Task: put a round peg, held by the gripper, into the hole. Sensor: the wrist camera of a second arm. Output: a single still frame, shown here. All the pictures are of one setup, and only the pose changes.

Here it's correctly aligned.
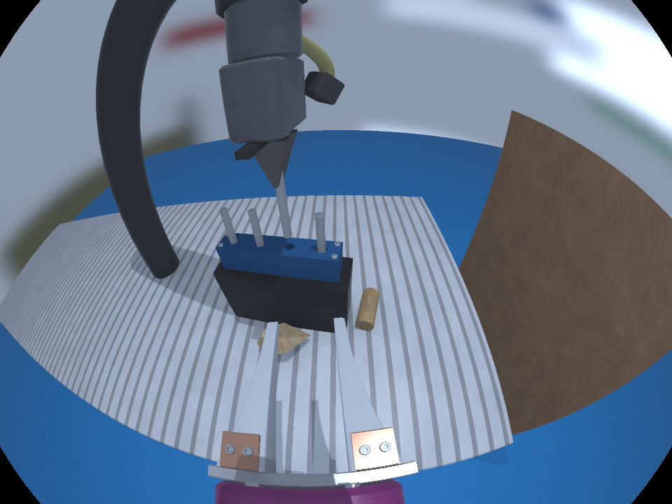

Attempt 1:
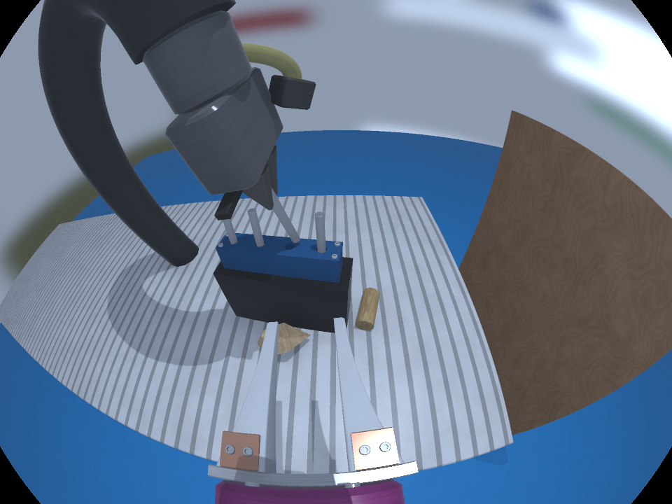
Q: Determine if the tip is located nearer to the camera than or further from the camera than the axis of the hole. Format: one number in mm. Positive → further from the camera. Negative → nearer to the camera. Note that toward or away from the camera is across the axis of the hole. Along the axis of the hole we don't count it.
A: 1.0
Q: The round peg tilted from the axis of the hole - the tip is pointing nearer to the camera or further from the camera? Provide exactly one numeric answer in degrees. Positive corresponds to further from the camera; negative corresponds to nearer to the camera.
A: 13
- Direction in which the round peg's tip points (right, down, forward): [0.20, 0.51, 0.83]
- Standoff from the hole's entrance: 6.6 mm

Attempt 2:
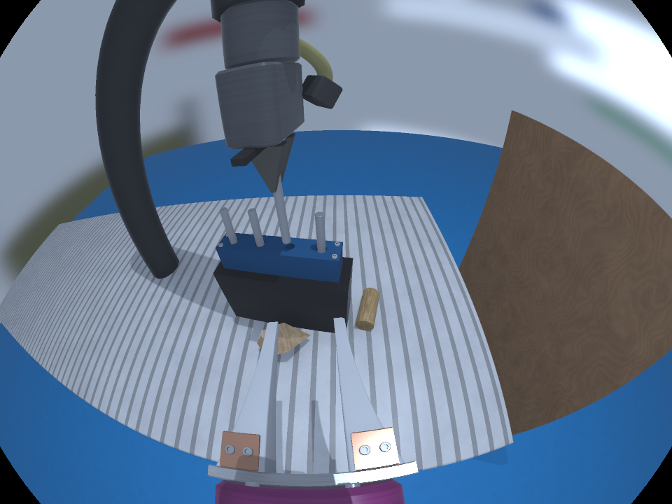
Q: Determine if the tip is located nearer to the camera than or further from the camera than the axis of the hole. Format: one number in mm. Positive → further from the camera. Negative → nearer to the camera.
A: -4.7
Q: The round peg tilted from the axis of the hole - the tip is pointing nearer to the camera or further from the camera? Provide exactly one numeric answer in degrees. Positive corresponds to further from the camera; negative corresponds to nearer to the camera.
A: -2
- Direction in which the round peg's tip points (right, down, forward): [0.03, 0.76, 0.65]
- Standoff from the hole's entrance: 11.1 mm

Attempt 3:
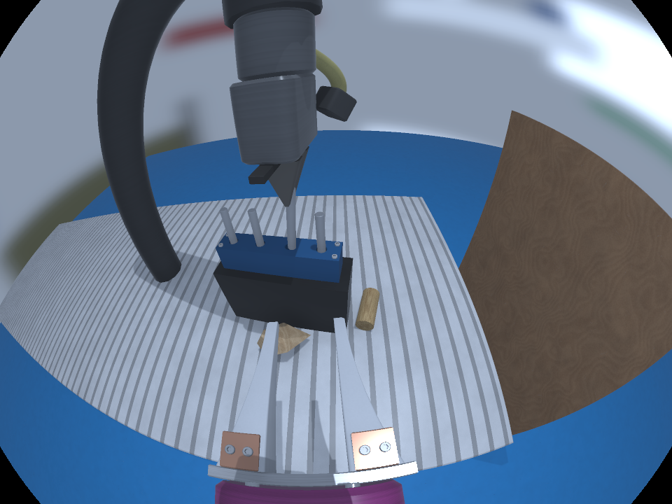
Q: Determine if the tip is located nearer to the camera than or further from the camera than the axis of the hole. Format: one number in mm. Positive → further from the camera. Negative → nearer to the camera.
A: -3.5
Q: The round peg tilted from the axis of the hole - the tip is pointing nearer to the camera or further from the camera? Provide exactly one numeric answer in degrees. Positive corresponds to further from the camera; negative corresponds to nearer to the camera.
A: 7
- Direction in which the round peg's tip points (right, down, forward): [-0.11, 0.66, 0.74]
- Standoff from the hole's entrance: 0.7 mm

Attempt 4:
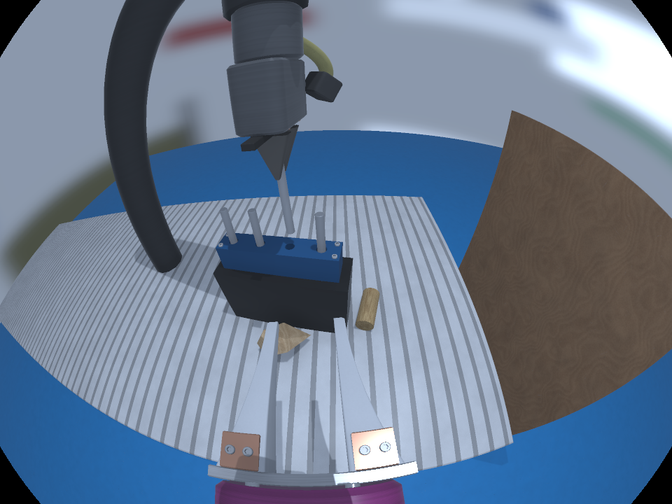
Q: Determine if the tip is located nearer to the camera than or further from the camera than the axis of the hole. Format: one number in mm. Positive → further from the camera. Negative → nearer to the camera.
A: 4.0
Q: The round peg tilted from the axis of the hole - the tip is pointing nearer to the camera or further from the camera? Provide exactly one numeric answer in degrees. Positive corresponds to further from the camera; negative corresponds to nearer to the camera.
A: -10
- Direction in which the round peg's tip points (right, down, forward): [0.08, 0.84, 0.54]
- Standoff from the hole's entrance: 15.8 mm

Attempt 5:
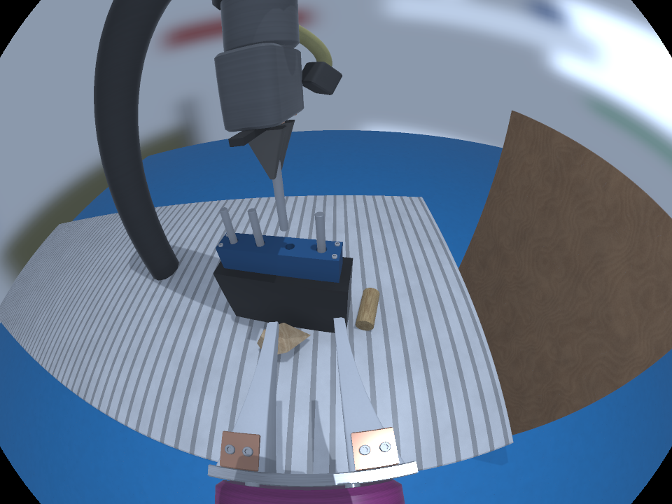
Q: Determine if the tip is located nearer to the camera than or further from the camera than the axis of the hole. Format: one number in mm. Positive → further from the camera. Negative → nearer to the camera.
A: 1.1
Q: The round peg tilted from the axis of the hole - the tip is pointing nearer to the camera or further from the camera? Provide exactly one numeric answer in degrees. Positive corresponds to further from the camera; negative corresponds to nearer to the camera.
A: 2
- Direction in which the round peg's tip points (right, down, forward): [-0.02, 0.71, 0.70]
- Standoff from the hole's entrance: 24.0 mm

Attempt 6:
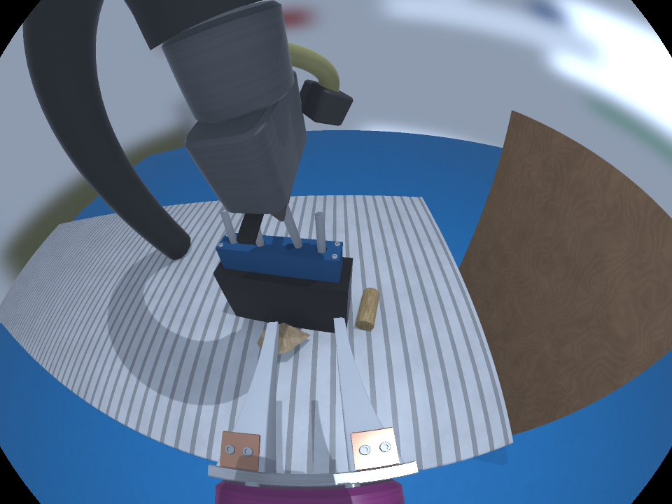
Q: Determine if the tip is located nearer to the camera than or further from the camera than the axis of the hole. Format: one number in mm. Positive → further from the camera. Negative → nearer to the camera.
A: -4.6
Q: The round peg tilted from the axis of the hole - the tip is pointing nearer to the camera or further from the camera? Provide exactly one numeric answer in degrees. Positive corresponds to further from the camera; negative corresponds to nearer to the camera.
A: 20
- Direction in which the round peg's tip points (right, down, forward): [0.05, 0.44, 0.90]
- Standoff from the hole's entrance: 3.6 mm

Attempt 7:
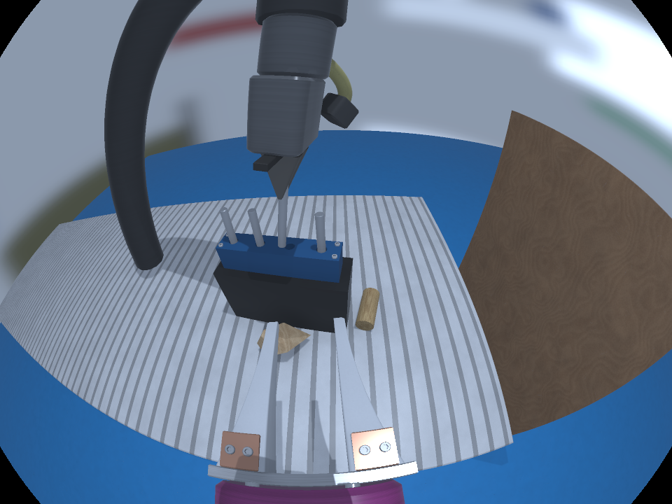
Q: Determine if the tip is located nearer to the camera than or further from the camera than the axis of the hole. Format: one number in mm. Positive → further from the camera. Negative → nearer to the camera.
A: 2.6
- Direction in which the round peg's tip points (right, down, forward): [-0.15, 0.76, 0.64]
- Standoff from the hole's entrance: 0.8 mm
